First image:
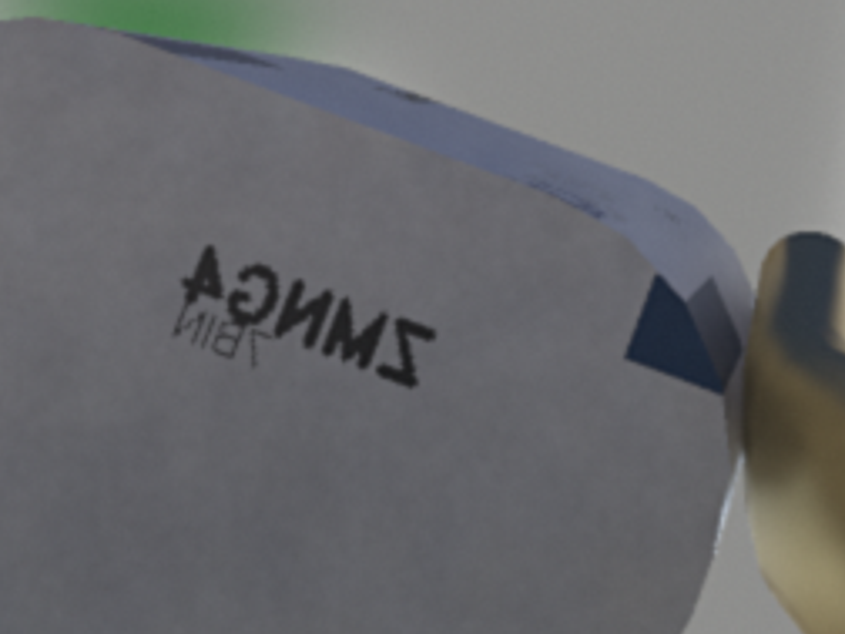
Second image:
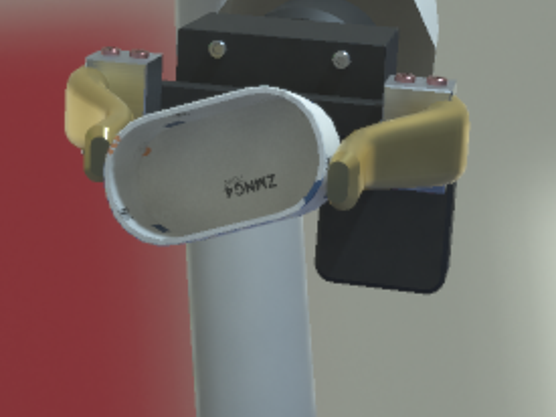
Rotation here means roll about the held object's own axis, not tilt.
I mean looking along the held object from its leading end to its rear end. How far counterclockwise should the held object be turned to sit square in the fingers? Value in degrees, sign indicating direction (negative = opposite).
-20
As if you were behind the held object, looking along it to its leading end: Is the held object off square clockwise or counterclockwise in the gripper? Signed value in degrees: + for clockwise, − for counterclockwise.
20
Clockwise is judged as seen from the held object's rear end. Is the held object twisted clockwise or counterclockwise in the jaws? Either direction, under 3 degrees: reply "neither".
Clockwise
